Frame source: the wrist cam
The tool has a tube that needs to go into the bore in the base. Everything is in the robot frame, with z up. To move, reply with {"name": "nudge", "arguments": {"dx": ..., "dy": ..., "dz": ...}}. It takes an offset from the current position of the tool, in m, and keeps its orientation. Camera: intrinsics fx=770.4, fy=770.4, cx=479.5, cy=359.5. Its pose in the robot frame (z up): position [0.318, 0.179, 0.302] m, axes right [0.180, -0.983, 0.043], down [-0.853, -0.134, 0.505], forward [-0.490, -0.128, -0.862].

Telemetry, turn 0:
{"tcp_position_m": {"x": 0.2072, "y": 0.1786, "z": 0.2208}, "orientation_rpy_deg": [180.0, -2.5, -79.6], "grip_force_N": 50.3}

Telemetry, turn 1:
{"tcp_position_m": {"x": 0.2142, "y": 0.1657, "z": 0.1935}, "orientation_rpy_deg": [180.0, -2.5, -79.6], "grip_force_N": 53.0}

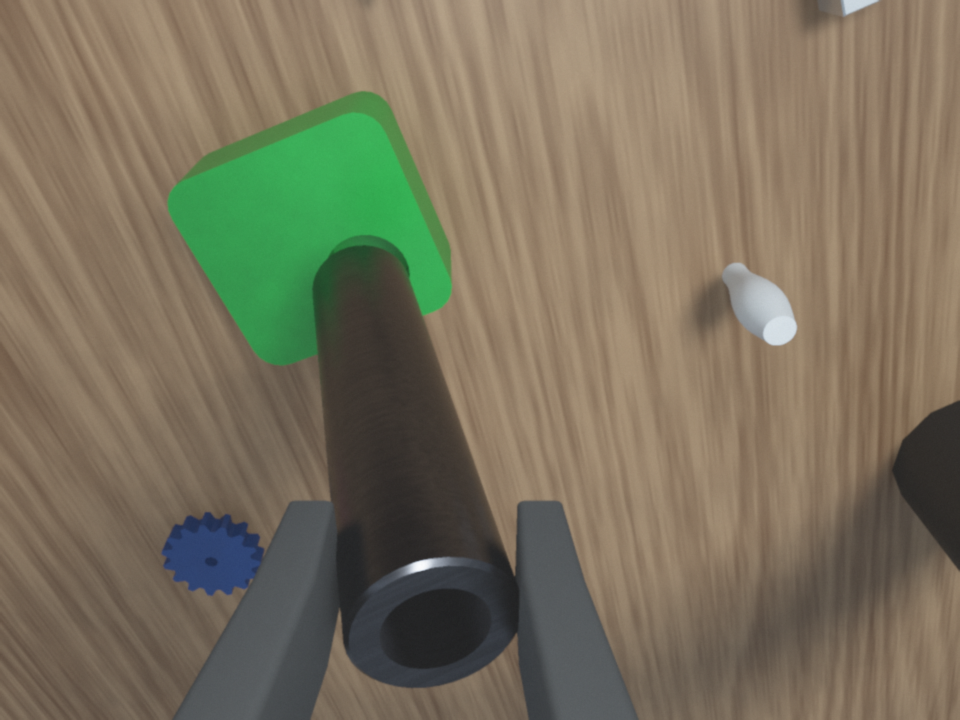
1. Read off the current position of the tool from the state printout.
{"x": 0.2142, "y": 0.1657, "z": 0.1935}
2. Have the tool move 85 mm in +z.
{"name": "nudge", "arguments": {"dx": 0.0000, "dy": 0.0000, "dz": 0.0850}}
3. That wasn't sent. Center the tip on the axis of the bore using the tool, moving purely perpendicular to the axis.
{"name": "nudge", "arguments": {"dx": -0.0126, "dy": 0.0003, "dz": 0.0000}}
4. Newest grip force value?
53.0 N
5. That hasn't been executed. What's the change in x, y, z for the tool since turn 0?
{"x": 0.0070, "y": -0.0129, "z": -0.0273}
